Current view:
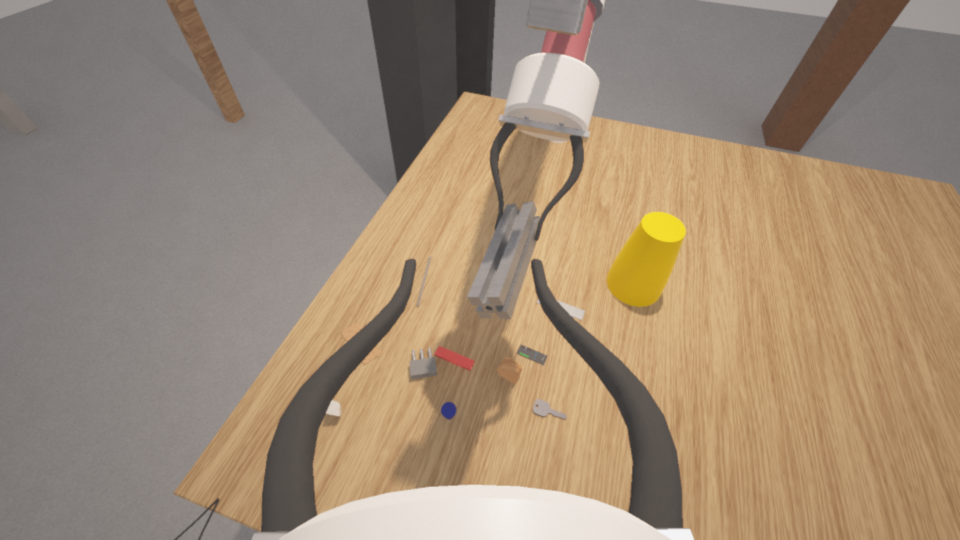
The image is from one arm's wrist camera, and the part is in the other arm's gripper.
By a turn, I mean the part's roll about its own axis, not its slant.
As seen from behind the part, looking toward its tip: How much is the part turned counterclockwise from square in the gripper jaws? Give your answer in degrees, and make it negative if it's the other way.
-25
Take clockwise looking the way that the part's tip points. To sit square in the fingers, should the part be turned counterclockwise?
Yes
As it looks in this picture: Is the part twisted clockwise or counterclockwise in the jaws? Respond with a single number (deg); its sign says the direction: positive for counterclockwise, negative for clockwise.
25
